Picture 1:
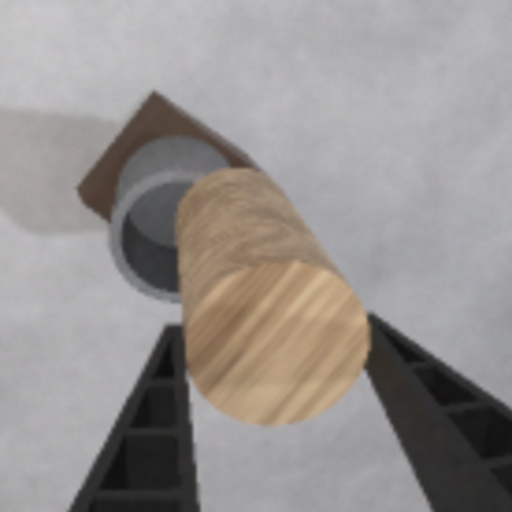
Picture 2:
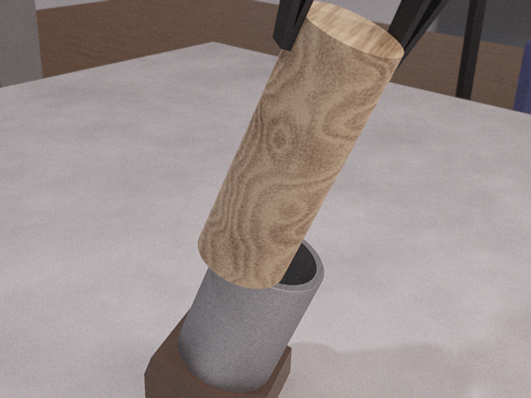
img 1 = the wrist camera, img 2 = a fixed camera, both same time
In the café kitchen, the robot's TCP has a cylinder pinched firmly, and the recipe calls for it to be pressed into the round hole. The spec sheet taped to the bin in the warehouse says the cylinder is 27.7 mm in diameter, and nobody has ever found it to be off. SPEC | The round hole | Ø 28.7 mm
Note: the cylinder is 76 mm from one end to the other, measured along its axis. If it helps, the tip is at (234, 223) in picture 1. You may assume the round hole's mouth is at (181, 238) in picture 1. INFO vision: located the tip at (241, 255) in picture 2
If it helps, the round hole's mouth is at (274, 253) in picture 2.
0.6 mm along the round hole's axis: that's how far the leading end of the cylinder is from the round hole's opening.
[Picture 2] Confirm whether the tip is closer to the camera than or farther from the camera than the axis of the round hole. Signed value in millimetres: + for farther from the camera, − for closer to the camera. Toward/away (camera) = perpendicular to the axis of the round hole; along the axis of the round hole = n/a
-9.7

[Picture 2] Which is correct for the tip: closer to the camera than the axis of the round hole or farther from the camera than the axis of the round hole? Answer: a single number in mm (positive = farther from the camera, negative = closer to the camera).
-9.7

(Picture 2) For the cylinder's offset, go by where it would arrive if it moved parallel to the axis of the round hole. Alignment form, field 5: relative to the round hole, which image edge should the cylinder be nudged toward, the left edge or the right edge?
Right edge

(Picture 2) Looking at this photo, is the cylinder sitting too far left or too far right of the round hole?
It's sitting too far left.

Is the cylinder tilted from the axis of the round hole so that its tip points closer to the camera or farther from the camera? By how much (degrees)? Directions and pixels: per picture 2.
1.3° farther

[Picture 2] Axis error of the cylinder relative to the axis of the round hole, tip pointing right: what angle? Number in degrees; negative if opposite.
-1.1
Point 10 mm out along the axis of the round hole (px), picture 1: (182, 251)
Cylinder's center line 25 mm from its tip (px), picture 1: (245, 253)
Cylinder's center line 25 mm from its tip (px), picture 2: (273, 190)
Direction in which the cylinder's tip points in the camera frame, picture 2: [-0.38, 0.77, 0.51]
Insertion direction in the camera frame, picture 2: [-0.37, 0.79, 0.49]
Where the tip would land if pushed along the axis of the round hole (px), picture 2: (240, 257)
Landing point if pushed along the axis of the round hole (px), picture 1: (234, 223)

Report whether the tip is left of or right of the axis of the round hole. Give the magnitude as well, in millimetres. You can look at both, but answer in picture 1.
13.0 mm right
